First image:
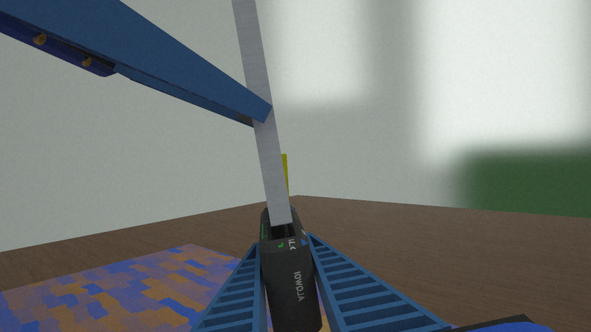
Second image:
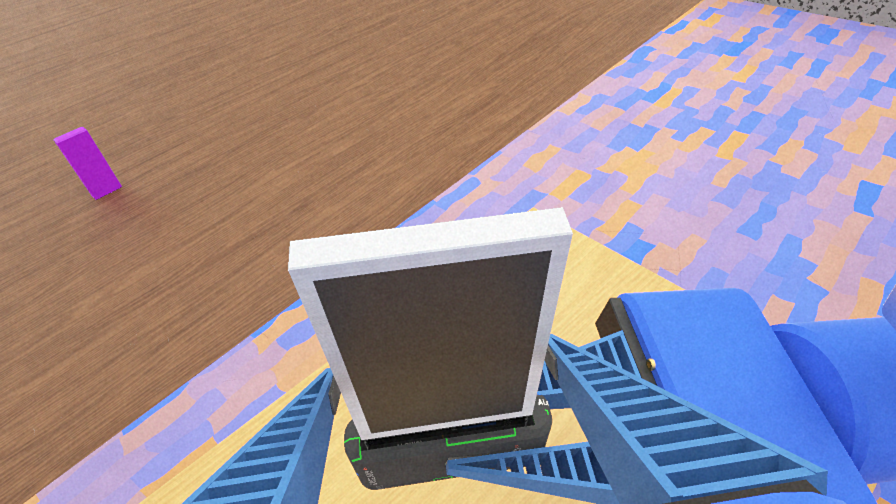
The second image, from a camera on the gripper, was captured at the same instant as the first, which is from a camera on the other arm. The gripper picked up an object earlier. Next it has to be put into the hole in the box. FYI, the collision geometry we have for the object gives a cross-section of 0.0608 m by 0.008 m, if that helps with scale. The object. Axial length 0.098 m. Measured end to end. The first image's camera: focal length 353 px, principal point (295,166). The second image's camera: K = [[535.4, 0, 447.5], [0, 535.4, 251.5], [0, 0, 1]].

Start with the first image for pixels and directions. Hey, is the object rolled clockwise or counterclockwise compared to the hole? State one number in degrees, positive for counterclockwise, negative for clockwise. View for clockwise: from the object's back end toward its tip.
0.0

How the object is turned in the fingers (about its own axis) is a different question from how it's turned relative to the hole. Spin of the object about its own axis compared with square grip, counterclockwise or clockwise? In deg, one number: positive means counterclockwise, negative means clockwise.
0.0

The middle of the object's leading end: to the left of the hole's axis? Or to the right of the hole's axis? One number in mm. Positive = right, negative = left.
0.8

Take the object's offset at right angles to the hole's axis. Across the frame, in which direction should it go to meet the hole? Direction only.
left

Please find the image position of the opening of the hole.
(278,219)

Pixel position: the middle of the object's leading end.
(278,209)

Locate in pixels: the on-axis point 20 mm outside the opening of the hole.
(271,175)

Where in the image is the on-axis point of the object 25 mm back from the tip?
(269,154)

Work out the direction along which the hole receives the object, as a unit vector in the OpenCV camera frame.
[0.16, 0.98, 0.09]

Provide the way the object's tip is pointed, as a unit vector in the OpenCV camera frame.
[0.16, 0.98, 0.09]

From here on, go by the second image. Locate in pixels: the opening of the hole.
(446,423)

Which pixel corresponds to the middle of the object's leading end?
(446,416)

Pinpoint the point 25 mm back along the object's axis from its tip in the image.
(443,386)

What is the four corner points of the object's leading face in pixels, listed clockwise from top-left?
(360,418), (526,394), (532,415), (361,440)

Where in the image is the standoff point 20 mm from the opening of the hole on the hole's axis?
(444,400)

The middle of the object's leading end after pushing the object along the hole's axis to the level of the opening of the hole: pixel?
(446,421)

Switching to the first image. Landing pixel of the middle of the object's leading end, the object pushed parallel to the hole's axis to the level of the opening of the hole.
(280,218)

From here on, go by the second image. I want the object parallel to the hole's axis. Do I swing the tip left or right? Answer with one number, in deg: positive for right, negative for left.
0.0
